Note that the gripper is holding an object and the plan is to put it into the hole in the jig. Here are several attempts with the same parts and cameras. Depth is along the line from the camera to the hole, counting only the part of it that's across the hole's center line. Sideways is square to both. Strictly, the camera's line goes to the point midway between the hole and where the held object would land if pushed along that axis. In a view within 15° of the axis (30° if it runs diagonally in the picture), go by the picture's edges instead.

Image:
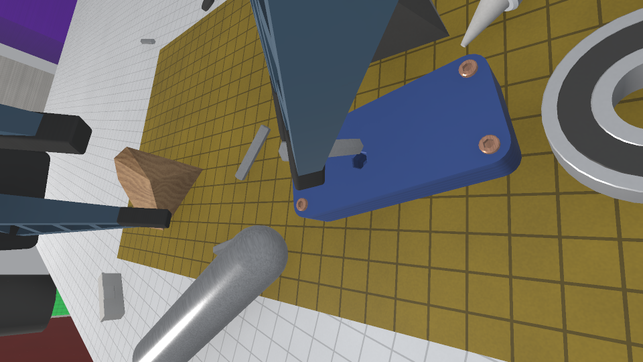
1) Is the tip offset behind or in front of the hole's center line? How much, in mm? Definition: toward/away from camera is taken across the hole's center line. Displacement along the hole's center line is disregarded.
1 mm in front
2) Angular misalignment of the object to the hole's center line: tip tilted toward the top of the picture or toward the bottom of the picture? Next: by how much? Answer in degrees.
17 degrees up
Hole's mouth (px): [359, 159]
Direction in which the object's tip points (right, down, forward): [0.63, -0.13, 0.76]

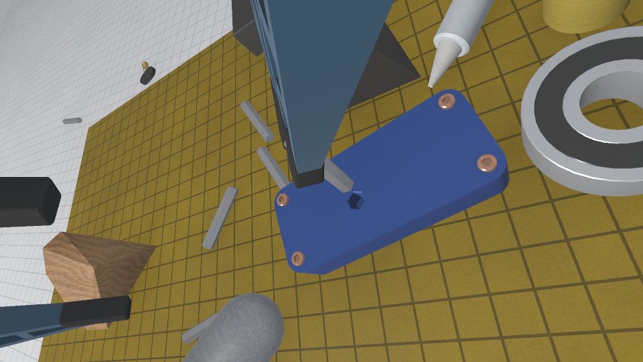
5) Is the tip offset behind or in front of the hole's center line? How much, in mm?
3 mm behind
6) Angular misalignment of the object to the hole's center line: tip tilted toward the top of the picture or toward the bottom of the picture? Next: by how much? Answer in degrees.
5 degrees down
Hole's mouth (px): [355, 200]
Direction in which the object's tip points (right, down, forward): [0.48, 0.36, 0.80]

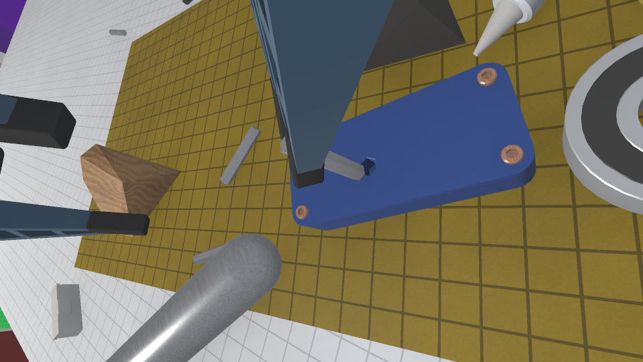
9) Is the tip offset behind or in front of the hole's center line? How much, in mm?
1 mm behind
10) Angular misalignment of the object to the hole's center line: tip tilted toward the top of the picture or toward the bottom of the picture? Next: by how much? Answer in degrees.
4 degrees up
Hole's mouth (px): [367, 166]
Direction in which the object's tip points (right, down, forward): [0.64, 0.20, 0.74]

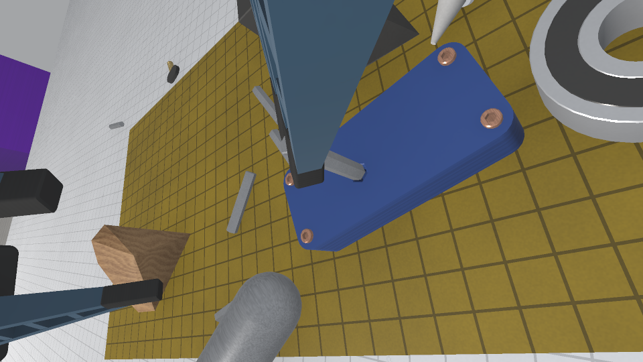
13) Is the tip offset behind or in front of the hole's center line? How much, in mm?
0 mm
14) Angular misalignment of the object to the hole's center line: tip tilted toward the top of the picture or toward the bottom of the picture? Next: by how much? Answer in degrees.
0 degrees
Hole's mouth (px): [358, 172]
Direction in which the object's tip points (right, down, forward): [0.64, 0.20, 0.74]

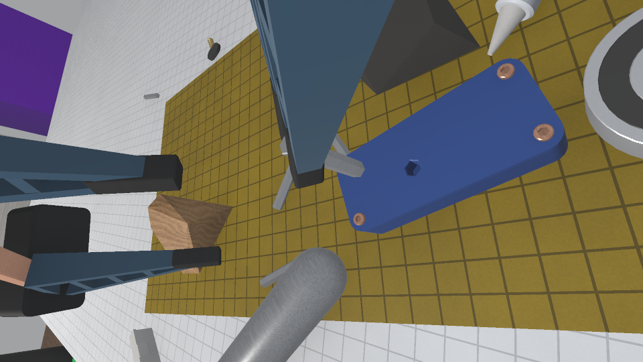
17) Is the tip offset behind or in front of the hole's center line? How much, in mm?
5 mm behind
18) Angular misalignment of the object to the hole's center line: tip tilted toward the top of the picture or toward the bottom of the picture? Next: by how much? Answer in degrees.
1 degree up
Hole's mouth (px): [412, 167]
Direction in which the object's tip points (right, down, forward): [0.64, 0.17, 0.75]

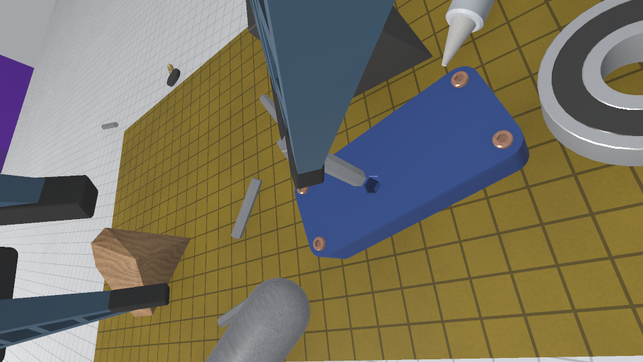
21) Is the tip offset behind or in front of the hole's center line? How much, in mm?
0 mm
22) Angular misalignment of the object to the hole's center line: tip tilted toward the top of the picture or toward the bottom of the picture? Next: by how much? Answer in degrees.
1 degree down
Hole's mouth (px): [372, 184]
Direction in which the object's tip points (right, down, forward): [0.65, 0.28, 0.71]
